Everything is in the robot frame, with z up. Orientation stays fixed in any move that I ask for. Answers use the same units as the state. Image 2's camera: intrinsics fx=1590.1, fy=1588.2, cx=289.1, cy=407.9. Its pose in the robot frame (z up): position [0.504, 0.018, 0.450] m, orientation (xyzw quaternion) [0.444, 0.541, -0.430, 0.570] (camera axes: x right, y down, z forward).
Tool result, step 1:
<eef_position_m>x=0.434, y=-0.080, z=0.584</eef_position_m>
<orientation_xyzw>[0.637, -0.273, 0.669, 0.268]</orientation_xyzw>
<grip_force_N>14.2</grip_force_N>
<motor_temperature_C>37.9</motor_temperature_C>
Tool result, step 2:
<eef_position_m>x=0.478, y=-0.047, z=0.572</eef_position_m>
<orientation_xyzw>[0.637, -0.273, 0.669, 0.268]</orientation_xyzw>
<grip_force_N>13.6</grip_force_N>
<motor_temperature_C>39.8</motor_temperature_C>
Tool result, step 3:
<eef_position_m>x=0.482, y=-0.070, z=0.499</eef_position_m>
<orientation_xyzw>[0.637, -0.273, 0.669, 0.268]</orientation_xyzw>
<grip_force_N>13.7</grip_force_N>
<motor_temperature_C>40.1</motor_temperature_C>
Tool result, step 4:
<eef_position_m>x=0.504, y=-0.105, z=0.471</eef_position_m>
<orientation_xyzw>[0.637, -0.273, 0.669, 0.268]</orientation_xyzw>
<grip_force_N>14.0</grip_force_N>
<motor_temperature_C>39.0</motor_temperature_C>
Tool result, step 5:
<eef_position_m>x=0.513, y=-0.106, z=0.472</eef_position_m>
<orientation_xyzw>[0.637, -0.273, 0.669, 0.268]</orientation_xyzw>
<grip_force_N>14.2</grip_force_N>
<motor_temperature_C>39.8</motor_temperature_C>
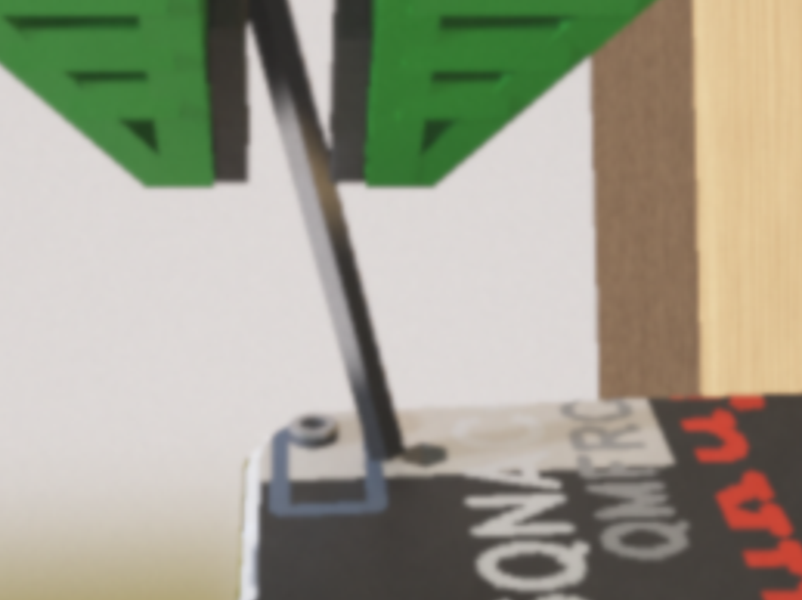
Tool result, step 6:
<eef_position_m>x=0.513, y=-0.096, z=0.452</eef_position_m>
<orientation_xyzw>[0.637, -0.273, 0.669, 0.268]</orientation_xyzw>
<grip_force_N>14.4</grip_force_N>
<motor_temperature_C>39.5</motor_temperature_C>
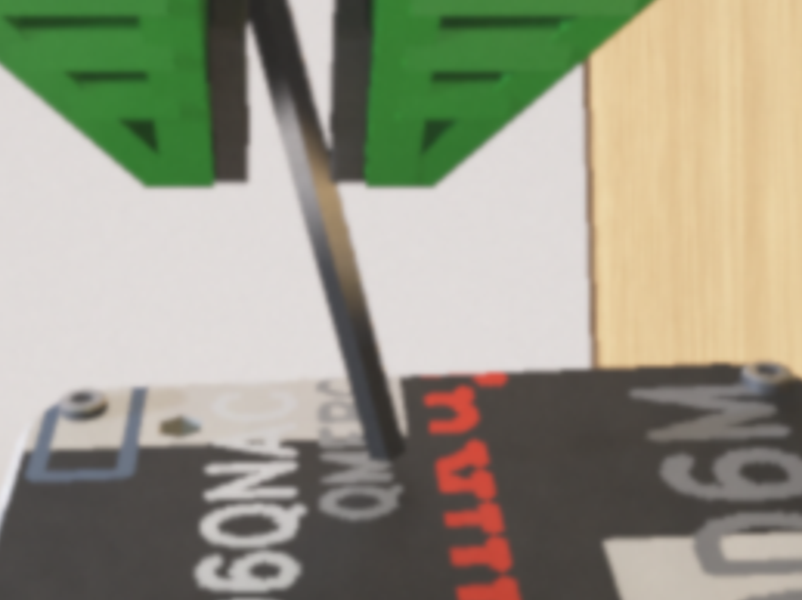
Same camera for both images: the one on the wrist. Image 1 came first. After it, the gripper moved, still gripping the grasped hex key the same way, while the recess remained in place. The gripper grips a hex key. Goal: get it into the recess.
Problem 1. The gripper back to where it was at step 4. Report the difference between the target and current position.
x=-0.009, y=-0.009, z=0.019
